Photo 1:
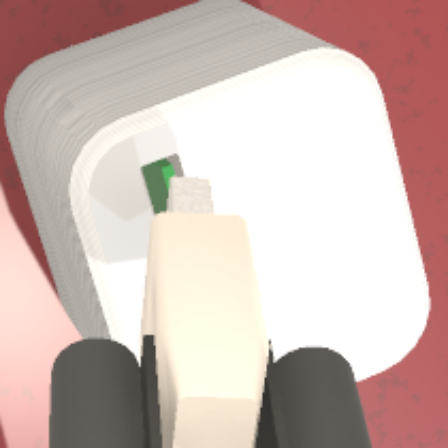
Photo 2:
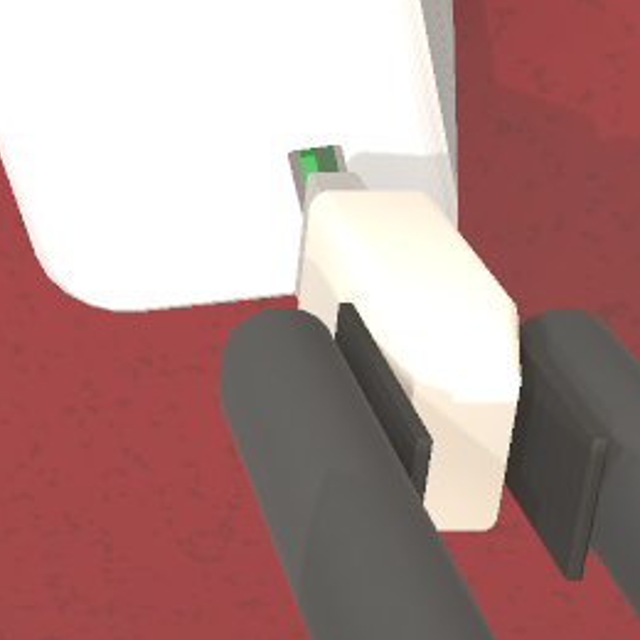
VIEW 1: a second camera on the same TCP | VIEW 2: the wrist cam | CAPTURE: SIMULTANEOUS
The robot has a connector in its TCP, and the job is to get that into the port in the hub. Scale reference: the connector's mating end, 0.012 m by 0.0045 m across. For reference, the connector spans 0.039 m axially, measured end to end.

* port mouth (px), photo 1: (172, 207)
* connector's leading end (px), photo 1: (185, 220)
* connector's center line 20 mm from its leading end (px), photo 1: (197, 328)
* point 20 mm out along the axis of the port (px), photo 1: (231, 264)
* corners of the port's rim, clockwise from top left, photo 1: (139, 167), (178, 152), (205, 247), (167, 261)
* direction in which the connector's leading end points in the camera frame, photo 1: [-0.05, -0.47, 0.88]
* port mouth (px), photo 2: (326, 202)
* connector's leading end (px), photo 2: (325, 233)
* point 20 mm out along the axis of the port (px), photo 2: (316, 344)
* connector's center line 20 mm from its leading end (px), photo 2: (384, 332)
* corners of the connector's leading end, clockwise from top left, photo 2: (307, 171), (357, 171), (342, 293), (293, 293)
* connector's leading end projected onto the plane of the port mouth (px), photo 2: (327, 201)
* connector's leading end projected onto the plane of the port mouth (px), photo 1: (172, 208)
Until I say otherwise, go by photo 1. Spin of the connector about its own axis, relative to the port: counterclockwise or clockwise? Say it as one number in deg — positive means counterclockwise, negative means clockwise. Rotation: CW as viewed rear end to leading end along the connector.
-18
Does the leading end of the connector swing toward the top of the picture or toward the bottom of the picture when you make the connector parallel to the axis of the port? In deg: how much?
15° down
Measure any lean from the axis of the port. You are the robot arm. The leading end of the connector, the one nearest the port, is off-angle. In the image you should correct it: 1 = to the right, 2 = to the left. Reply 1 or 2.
2
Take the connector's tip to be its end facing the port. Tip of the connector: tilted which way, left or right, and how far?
14° to the right
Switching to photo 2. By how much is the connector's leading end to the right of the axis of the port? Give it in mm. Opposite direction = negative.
0
